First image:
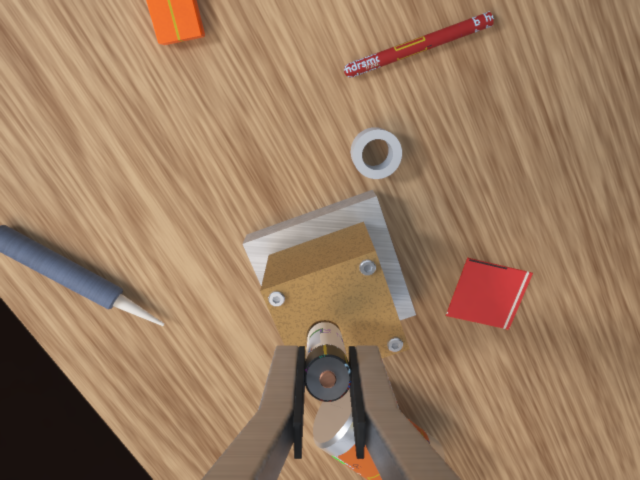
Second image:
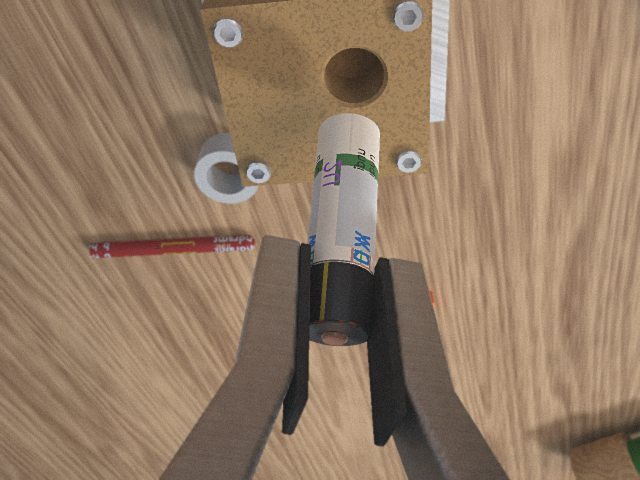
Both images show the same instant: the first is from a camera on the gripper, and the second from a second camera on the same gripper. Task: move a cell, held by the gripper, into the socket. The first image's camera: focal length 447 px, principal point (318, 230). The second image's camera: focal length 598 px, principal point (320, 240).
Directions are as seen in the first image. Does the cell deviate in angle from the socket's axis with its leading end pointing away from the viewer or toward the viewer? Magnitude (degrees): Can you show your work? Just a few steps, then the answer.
If it were straight, the cell would be seen about 32° from end-on
It's seen about 13° from end-on
Its tail end leans 32 - 13 = 19° toward the viewer, so its leading end points away from the viewer
So: 19° away
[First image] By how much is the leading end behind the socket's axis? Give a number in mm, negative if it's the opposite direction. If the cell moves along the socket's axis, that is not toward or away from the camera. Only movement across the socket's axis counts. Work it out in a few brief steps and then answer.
The first image: leading end at (324, 339), socket at (324, 335)
The second image: leading end at (349, 132), socket at (354, 78)
Let g be the gap along the axis, d the offset away from the first image's camera, and s the offset to the right in the first image
s ≈ -0.1 mm
In the first image it looks 1.5 mm out along the axis: 0.52 g + 0.85 d = 1.5
In the second image it looks 12.2 mm out along the axis: 0.46 g - 0.86 d - 0.23 s = 12.2
Solving: g = 13.9 mm, d = -6.7 mm
So: -6.7
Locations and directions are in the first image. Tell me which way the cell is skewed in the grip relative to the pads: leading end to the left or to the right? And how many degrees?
0°
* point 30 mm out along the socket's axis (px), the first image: (327, 377)
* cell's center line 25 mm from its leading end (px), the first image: (326, 355)
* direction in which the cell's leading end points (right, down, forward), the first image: [0.00, 0.01, 1.00]
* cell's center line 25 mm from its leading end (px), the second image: (342, 224)
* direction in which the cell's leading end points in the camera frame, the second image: [0.08, -0.87, 0.48]
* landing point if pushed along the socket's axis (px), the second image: (348, 102)
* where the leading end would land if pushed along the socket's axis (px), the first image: (323, 322)
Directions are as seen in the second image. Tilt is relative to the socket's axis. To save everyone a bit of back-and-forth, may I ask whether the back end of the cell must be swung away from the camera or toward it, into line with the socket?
Toward
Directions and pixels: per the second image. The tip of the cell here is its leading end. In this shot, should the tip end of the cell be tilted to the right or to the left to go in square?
It should be tilted to the left.
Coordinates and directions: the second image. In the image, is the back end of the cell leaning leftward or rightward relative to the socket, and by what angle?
Leftward, 5°
